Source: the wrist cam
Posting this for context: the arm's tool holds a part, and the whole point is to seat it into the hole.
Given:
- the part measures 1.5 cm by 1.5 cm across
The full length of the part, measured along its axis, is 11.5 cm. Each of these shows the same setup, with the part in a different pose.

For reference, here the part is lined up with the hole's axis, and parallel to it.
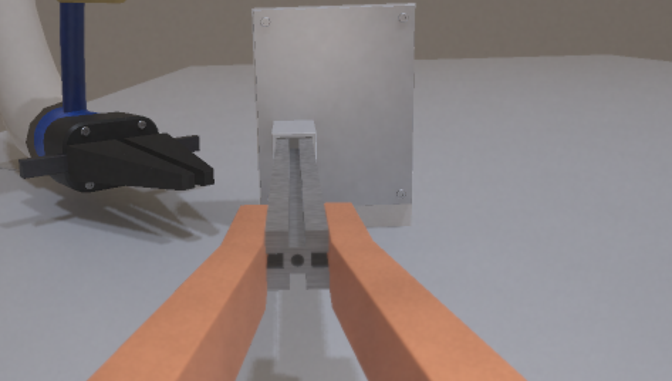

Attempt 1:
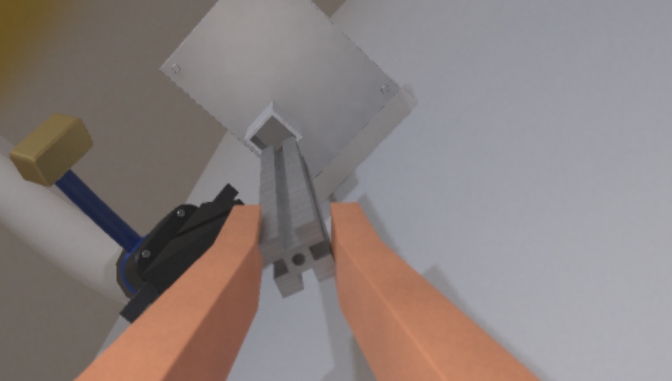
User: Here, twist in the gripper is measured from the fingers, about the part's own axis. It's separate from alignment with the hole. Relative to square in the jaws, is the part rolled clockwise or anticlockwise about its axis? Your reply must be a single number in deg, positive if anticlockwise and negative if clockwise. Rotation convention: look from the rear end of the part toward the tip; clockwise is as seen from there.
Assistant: 23

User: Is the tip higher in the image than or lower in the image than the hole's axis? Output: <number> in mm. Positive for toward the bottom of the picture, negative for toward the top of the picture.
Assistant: 5

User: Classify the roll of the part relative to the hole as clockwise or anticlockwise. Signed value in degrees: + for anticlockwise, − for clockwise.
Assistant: -23

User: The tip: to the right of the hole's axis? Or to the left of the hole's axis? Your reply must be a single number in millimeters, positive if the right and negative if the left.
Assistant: 5

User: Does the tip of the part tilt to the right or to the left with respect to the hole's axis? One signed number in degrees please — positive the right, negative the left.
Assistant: -1

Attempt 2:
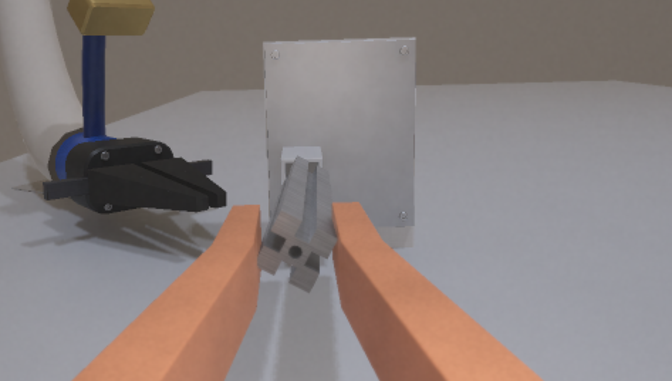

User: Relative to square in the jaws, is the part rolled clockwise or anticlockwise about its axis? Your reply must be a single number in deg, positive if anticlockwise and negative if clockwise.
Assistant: -28

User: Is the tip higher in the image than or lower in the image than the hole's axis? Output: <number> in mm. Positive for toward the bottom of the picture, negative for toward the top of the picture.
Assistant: -4

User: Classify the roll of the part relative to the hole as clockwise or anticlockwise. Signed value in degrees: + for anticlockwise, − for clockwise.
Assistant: -28

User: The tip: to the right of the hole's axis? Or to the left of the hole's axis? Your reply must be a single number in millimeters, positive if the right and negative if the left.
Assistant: 1

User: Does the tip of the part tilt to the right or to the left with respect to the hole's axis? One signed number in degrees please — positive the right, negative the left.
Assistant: 2

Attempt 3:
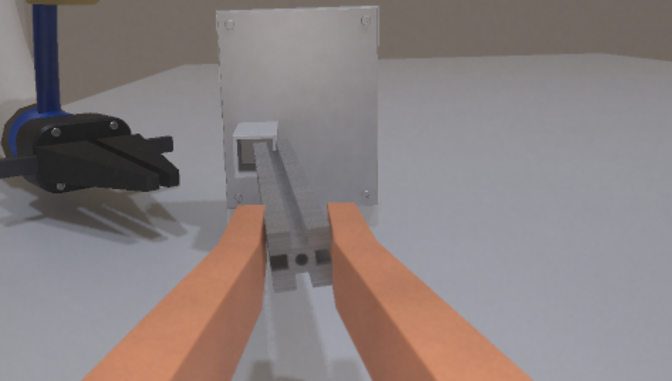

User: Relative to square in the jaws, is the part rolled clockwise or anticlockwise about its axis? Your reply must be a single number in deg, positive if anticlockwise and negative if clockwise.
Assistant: 5

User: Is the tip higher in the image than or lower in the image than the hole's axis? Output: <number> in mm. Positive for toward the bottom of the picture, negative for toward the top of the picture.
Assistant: 0

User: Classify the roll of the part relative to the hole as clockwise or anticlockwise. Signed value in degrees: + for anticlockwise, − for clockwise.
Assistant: 5

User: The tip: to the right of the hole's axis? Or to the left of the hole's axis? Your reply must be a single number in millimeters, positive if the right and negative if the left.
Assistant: 8

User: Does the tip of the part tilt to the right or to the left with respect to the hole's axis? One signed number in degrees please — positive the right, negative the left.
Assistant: -5

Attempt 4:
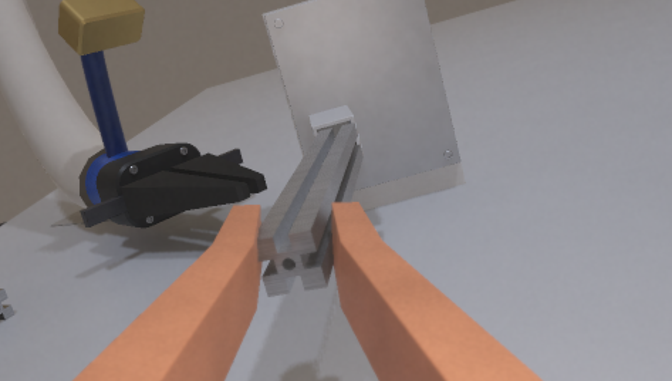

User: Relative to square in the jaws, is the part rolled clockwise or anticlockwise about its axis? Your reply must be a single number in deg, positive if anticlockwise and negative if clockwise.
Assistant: 14

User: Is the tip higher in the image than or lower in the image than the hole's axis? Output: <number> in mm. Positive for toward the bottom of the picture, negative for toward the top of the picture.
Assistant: -1

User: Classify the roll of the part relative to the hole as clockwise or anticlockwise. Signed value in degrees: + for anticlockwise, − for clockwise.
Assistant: 0

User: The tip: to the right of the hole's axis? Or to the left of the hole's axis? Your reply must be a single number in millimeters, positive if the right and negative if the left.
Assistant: 1

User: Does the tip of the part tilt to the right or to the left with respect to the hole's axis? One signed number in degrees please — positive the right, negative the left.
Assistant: 11

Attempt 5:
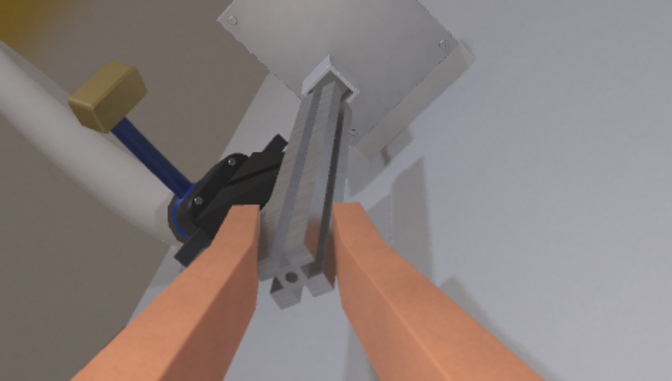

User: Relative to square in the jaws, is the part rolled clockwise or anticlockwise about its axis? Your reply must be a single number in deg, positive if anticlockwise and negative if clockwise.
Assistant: 29

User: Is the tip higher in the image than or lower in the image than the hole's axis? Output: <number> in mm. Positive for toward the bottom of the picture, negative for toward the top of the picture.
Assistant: -1

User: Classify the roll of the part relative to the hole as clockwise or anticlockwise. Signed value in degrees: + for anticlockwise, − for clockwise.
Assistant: -17

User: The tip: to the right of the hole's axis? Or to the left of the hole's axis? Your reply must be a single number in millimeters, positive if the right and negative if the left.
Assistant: -2

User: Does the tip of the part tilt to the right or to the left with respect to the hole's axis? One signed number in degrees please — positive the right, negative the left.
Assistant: 5

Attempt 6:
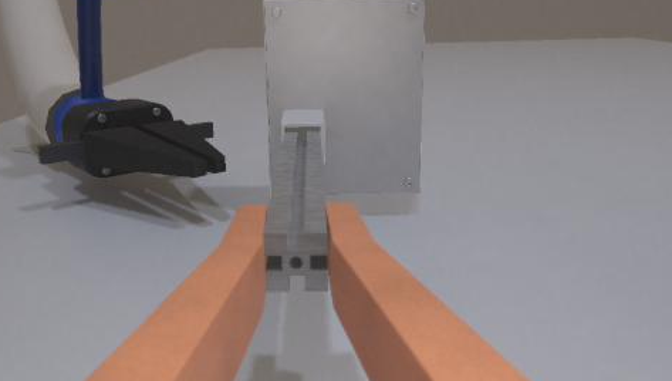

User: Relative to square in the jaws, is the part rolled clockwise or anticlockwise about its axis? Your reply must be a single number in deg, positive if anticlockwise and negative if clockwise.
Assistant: 0

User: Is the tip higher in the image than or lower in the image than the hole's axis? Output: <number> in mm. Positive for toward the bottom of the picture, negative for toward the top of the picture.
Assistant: 0

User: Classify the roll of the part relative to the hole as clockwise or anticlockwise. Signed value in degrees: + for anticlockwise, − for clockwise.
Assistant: 0

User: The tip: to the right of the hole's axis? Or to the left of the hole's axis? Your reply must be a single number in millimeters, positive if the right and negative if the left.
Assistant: 0

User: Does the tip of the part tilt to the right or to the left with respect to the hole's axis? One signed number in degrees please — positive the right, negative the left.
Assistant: 0

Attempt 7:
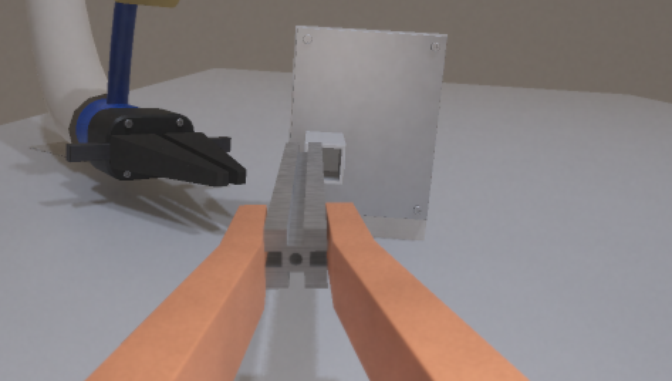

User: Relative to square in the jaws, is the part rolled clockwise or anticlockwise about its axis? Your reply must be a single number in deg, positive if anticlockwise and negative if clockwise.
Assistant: 0

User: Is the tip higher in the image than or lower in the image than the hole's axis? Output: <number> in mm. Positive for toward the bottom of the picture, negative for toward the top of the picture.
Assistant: -7

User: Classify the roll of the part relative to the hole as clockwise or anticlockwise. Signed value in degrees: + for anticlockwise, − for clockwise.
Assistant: 5

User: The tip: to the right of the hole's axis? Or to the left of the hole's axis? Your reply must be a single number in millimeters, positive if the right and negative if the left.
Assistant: -9

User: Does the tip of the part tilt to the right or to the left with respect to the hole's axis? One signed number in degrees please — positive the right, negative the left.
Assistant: 0
